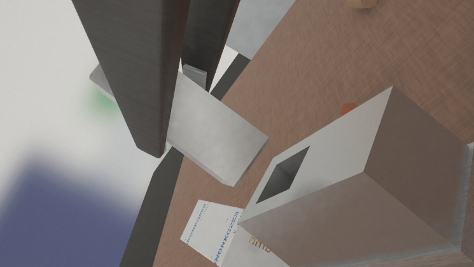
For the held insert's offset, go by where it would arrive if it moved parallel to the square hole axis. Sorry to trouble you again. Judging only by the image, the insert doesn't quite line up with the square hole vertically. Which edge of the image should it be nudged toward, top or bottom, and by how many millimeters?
Top, 5.3 mm

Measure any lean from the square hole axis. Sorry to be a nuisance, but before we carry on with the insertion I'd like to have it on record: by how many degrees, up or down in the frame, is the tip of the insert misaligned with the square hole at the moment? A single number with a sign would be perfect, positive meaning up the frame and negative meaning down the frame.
+2.7°

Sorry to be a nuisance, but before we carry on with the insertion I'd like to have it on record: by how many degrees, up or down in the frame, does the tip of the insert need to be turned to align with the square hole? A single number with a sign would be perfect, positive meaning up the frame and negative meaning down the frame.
-2.7°

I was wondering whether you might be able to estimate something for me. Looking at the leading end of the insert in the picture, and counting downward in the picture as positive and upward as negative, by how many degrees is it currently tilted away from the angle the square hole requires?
-2.7°
